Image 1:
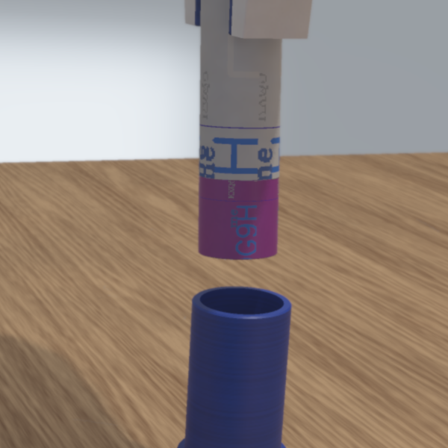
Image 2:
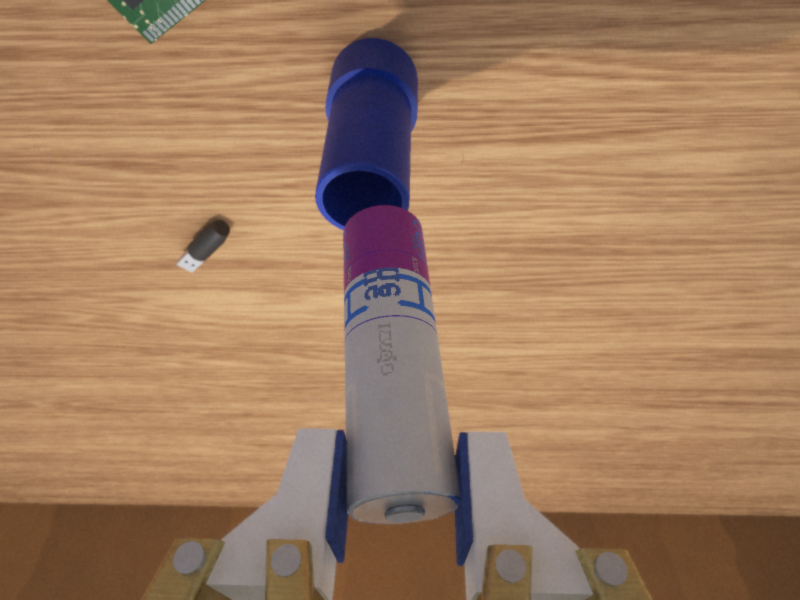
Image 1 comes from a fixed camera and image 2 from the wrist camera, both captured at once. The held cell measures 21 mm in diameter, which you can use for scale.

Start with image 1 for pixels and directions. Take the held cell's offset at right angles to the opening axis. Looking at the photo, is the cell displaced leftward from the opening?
Yes
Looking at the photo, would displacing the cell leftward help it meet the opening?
No
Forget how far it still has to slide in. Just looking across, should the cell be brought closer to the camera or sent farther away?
closer
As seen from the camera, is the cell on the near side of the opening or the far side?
far
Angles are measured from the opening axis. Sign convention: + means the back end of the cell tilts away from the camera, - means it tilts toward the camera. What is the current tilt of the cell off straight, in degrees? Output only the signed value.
+5.3
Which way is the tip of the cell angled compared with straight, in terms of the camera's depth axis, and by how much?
Toward the camera, 5.3°
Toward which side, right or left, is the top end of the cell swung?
left
